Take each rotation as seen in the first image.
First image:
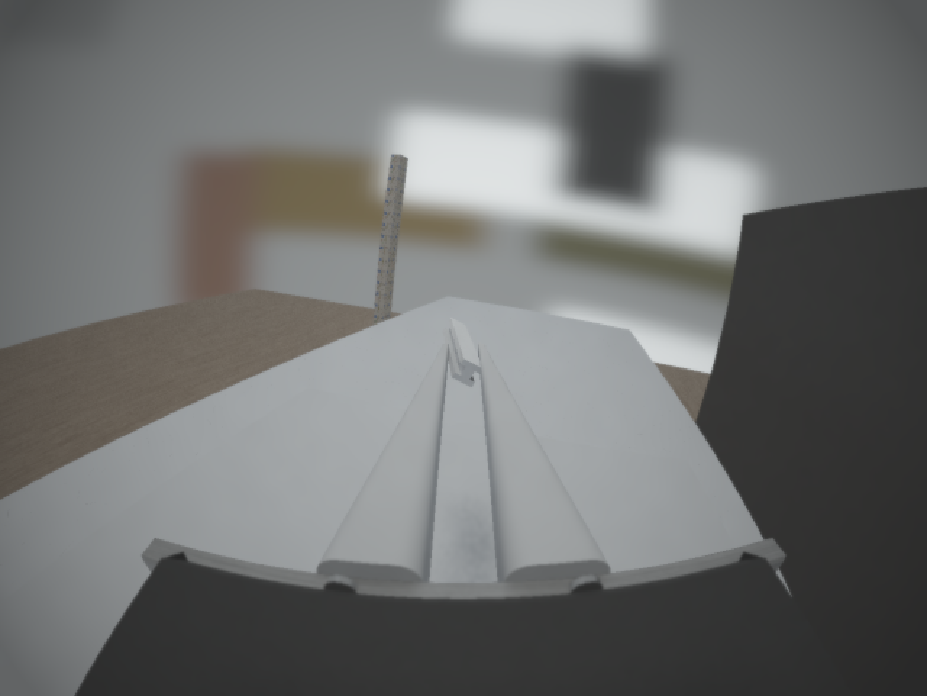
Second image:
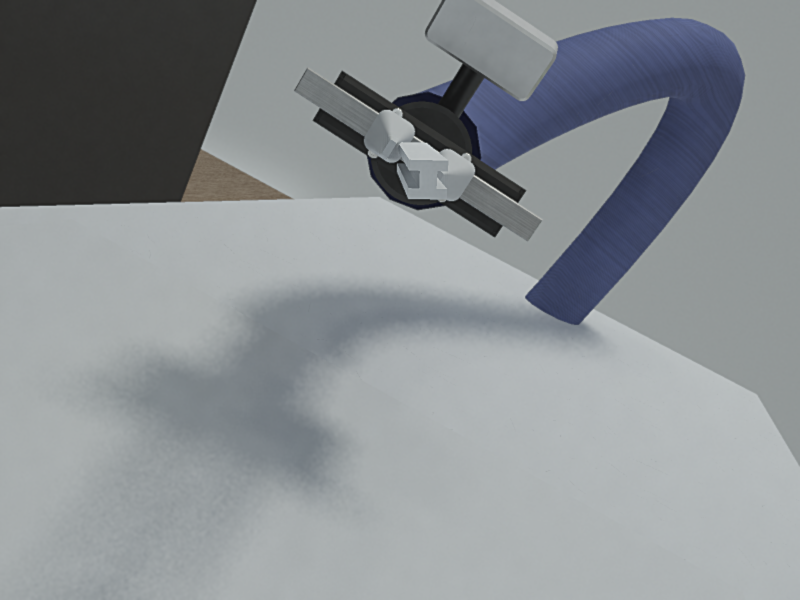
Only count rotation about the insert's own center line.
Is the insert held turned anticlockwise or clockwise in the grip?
Clockwise
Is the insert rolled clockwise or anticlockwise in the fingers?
Clockwise
